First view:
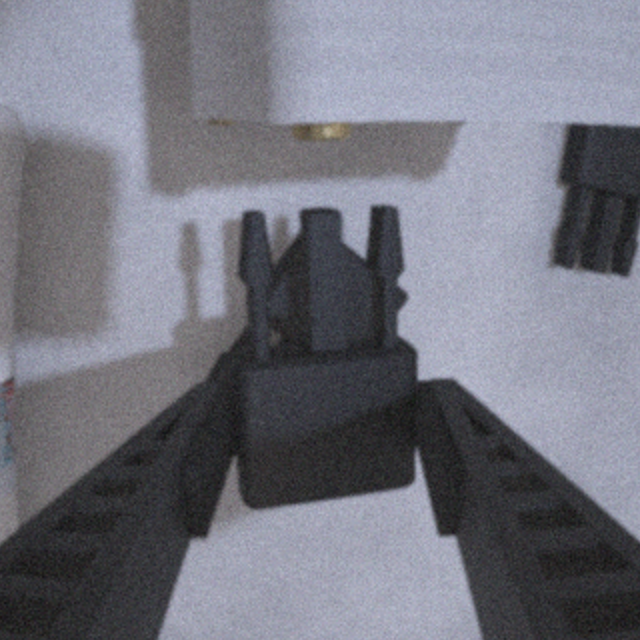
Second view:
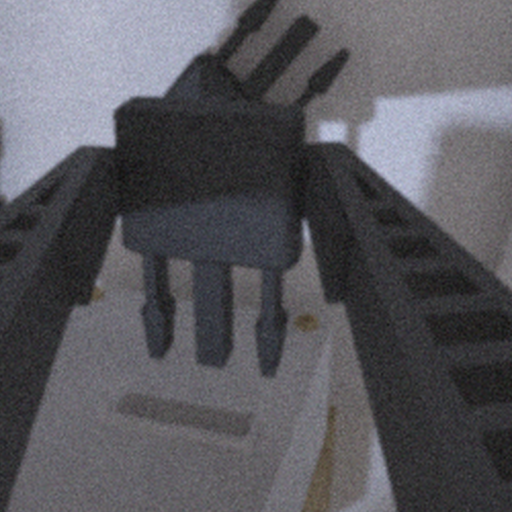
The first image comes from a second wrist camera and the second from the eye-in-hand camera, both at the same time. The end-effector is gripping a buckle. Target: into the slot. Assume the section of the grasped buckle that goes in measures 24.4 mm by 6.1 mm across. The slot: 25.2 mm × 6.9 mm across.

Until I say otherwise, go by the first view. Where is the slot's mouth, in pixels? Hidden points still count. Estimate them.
(360, 125)
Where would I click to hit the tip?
(320, 208)
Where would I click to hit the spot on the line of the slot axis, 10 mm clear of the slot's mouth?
(361, 195)
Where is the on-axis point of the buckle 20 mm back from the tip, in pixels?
(323, 342)
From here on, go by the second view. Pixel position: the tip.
(215, 358)
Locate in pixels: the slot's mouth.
(183, 413)
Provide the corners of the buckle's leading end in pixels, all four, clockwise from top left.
(161, 339), (282, 357), (274, 378), (149, 358)
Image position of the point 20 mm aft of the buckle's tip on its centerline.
(212, 257)
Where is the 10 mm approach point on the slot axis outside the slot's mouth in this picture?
(181, 368)
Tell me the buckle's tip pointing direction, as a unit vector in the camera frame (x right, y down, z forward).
[0.02, 0.97, 0.24]
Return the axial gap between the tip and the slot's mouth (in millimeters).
11.9
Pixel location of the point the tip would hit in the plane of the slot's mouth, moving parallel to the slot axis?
(217, 413)
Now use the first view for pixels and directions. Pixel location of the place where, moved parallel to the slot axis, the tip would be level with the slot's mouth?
(318, 126)
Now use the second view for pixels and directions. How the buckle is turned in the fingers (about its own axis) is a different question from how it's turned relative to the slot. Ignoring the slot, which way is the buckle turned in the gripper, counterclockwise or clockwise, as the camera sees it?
It's turned clockwise in the gripper.
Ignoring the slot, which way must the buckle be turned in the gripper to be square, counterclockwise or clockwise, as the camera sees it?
It must be turned counterclockwise in the gripper.
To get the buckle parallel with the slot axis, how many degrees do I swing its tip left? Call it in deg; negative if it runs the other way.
0
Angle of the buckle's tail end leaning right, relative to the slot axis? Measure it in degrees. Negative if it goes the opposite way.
0
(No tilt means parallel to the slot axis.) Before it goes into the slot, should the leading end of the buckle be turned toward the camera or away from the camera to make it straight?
toward
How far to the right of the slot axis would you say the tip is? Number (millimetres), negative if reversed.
6.0
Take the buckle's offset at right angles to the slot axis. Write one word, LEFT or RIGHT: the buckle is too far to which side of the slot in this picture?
RIGHT
